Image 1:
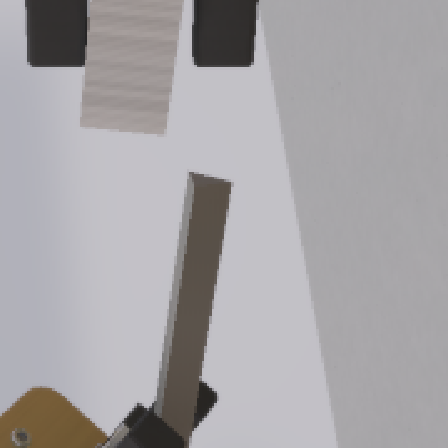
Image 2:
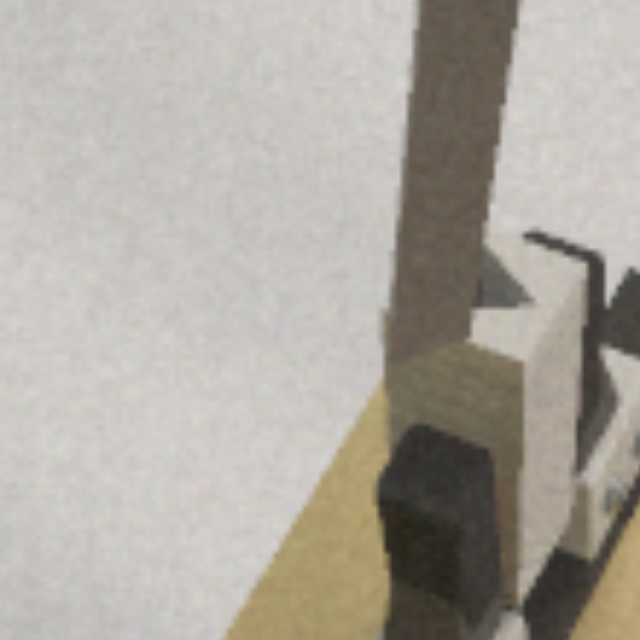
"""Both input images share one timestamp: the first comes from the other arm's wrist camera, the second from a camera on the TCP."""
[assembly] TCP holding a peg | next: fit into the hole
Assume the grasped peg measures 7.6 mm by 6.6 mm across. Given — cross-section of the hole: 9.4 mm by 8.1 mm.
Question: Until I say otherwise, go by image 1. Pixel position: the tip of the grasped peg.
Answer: (205, 179)

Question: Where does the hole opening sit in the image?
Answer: (123, 115)

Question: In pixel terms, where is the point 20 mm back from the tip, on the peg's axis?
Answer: (187, 293)

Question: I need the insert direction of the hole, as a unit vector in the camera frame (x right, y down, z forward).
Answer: [0.08, -0.88, -0.46]

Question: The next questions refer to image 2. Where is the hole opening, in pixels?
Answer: (484, 284)

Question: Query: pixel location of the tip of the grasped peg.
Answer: (415, 333)

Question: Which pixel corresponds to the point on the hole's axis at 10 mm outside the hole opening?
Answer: (484, 207)

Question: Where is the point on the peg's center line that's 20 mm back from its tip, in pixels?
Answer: (434, 169)

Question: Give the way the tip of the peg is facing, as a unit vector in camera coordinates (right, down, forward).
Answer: [-0.04, 0.59, 0.81]

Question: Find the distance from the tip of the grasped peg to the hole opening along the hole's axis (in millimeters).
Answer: 9.0

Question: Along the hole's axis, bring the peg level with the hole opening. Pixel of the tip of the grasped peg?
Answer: (418, 400)

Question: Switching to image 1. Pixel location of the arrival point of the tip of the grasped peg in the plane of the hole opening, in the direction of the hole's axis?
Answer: (214, 125)

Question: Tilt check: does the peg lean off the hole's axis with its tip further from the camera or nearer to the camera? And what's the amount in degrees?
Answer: 6° further

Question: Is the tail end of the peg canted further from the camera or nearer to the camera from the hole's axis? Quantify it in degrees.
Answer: 6° nearer

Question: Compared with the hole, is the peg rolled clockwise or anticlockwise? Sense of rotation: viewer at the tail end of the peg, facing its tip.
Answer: Anticlockwise

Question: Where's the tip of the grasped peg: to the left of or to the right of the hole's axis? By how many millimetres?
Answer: 13.9 mm right

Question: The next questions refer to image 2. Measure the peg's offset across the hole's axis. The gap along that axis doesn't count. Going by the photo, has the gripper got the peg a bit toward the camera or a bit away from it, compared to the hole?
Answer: A bit toward the camera, 12.6 mm.

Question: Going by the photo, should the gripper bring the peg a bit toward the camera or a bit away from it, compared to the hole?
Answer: A bit away from the camera, 12.6 mm.
